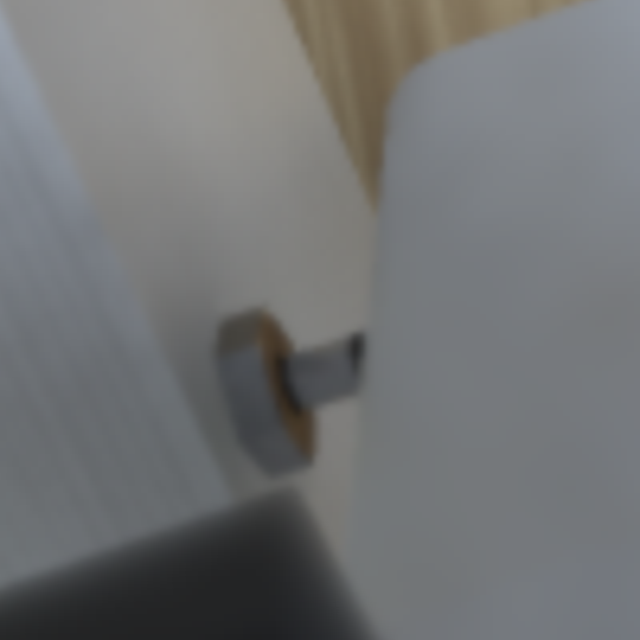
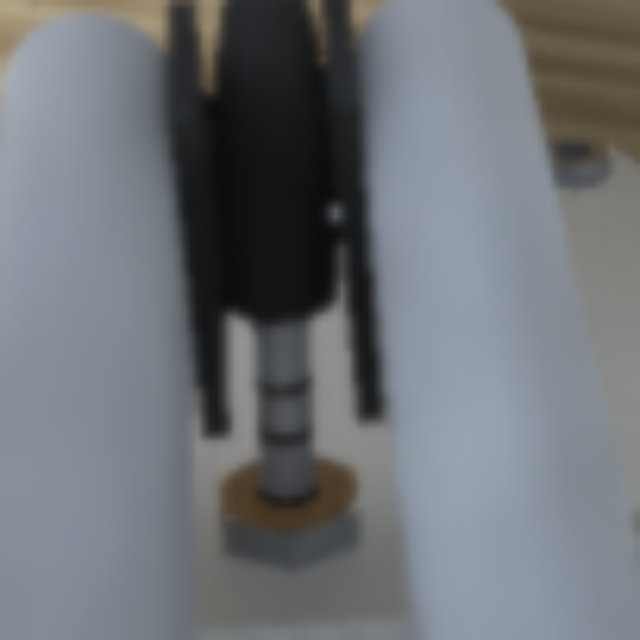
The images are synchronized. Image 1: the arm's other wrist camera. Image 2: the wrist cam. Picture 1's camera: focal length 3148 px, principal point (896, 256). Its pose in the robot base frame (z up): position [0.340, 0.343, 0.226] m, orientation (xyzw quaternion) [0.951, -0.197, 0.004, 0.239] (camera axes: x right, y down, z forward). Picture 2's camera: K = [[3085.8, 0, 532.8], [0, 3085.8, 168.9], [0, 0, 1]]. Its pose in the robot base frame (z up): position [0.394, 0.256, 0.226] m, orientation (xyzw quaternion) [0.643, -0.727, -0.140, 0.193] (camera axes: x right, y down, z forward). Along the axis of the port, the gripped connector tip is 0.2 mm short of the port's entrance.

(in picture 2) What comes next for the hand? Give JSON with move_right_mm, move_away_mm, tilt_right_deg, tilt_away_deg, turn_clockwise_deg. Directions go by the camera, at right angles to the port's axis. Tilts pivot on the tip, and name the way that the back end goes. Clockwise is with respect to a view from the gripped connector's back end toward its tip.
{"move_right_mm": 0.0, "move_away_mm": 0.0, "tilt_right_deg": 0, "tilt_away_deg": 0, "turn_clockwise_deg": 0}
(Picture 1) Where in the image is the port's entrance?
(288, 385)
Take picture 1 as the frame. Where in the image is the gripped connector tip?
(291, 384)
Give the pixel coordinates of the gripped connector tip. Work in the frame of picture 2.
(288, 489)
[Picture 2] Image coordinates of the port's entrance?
(288, 491)
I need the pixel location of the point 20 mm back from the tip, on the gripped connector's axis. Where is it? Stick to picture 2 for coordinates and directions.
(275, 207)
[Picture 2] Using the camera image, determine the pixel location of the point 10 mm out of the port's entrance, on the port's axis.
(282, 354)
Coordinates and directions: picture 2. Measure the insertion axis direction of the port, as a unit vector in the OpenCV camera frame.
[0.00, 0.89, 0.46]
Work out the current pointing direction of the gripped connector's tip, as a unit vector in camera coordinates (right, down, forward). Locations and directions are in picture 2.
[0.00, 0.89, 0.46]
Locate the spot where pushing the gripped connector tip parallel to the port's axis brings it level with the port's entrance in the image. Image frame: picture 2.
(288, 491)
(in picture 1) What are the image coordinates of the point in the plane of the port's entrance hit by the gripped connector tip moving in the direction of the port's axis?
(288, 385)
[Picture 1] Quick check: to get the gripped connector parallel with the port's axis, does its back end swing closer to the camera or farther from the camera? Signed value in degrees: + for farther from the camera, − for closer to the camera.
0
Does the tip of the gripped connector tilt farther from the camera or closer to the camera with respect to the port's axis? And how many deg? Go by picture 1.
0°
